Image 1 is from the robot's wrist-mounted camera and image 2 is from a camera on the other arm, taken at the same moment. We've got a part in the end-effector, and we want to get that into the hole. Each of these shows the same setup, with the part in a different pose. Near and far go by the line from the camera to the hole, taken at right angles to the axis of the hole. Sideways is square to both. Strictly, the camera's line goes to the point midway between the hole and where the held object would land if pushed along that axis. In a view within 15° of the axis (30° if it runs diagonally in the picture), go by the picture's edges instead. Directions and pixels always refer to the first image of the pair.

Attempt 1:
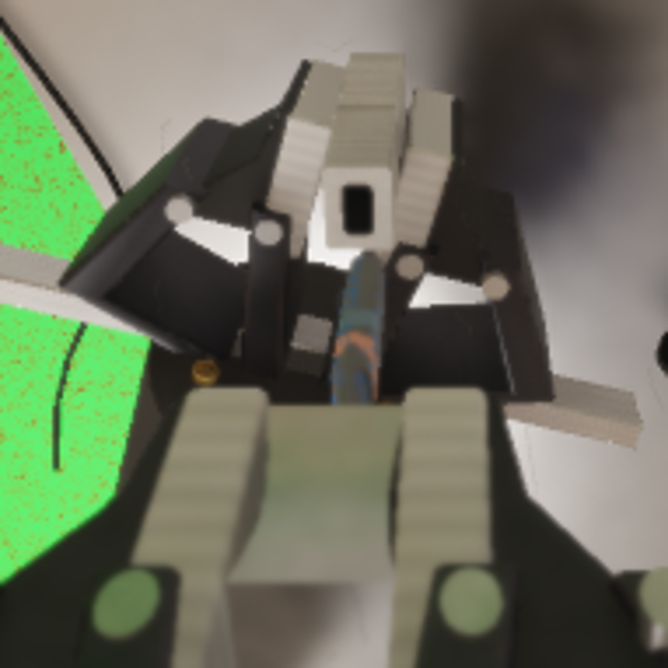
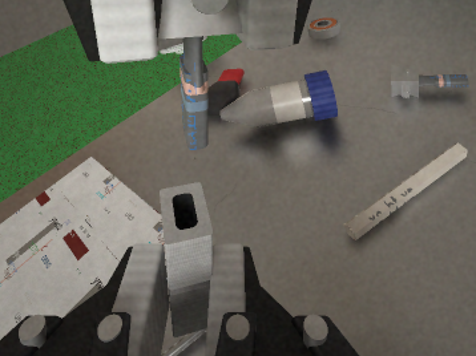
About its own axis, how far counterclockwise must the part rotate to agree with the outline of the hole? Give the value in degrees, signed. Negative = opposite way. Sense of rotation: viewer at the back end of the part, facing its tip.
0
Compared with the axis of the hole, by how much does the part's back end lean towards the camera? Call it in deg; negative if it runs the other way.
0
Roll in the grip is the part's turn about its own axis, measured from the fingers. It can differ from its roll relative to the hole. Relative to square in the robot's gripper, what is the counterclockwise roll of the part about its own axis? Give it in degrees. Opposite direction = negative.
0
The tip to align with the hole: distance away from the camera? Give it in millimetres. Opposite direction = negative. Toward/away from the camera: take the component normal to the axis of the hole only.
3.6
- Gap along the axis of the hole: 17.9 mm

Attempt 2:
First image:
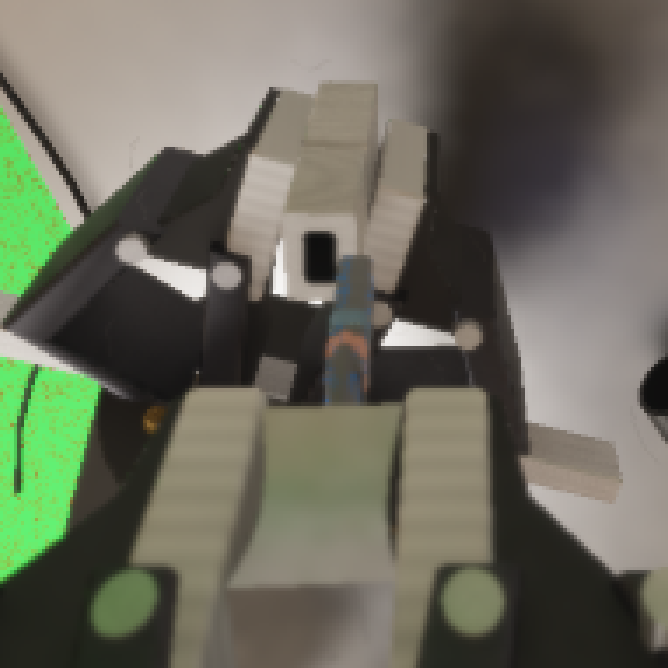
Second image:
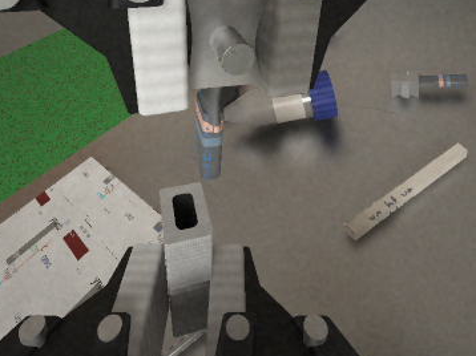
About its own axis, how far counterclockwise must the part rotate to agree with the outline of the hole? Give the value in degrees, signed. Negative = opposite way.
-1
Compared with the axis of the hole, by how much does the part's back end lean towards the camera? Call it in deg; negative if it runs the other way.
0
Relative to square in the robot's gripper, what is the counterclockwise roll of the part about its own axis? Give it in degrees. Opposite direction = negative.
0
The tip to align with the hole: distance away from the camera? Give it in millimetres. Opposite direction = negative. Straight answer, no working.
4.8
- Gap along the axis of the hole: 8.4 mm

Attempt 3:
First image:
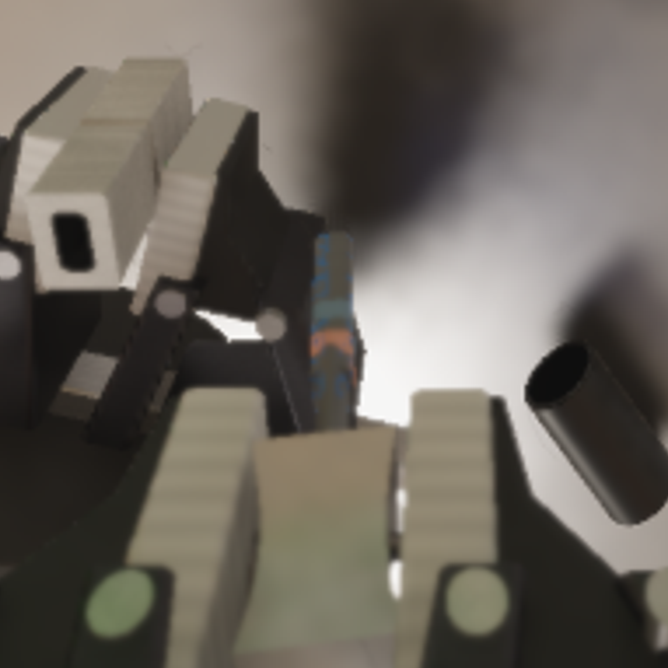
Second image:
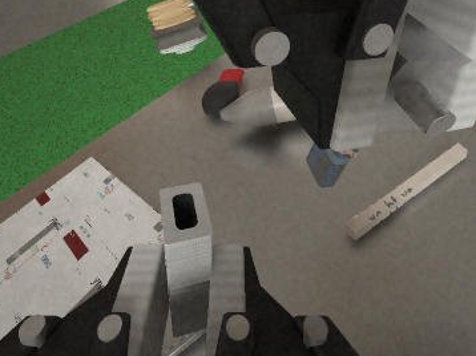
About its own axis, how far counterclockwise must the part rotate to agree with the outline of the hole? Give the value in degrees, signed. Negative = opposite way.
0
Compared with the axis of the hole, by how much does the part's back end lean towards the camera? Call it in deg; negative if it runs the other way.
-9
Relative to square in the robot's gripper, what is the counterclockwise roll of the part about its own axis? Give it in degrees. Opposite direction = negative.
-1
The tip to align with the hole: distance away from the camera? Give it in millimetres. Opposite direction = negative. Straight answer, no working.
13.5
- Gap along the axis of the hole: 3.0 mm

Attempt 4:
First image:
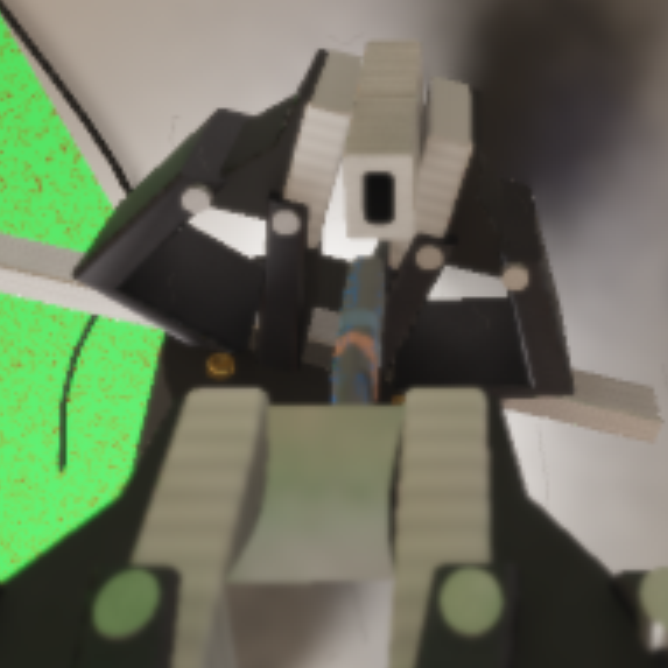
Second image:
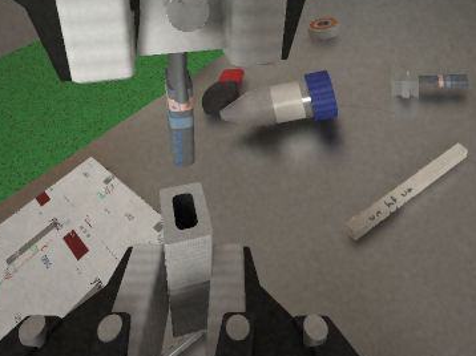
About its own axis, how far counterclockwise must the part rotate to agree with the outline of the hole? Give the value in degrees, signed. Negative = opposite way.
0
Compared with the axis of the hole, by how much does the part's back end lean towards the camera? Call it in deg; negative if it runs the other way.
0
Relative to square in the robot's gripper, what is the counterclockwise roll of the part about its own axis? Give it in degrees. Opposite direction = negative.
0
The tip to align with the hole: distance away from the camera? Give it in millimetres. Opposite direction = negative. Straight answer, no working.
0.0
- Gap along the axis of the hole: 16.9 mm

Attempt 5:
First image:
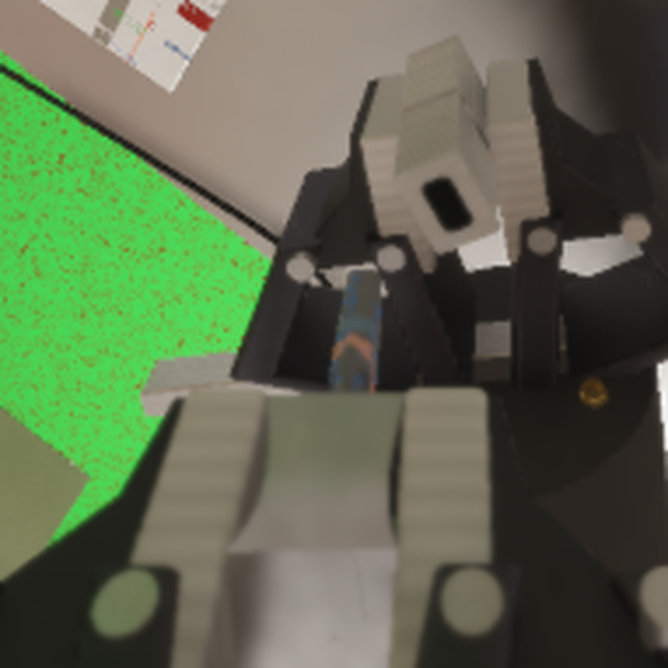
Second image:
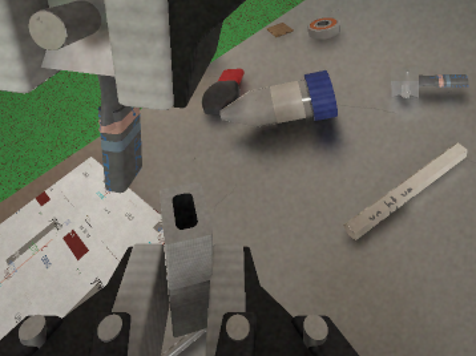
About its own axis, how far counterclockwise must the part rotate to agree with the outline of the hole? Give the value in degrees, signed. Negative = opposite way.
25
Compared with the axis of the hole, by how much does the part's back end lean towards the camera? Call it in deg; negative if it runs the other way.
6
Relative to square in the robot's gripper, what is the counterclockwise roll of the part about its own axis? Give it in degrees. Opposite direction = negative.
0
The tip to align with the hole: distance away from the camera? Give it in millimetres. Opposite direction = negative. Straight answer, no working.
-5.5
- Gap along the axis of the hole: 12.6 mm

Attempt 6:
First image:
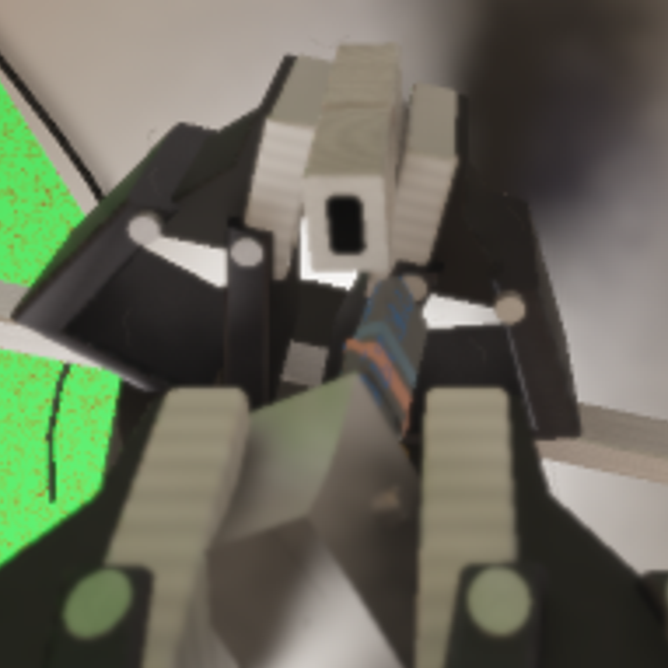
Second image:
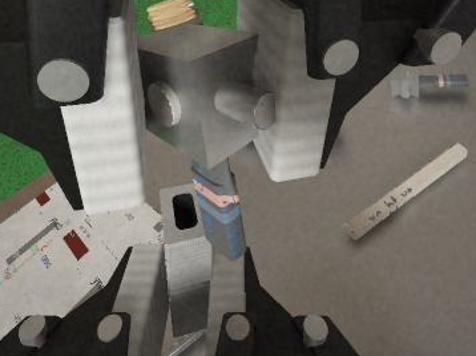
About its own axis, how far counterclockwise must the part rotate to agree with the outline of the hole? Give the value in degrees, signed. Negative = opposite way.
-27
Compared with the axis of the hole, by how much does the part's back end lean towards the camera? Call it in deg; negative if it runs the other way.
7
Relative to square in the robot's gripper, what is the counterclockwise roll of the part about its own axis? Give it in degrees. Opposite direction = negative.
28
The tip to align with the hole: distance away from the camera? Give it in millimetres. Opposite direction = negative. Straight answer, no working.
-10.3
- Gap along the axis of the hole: 1.9 mm
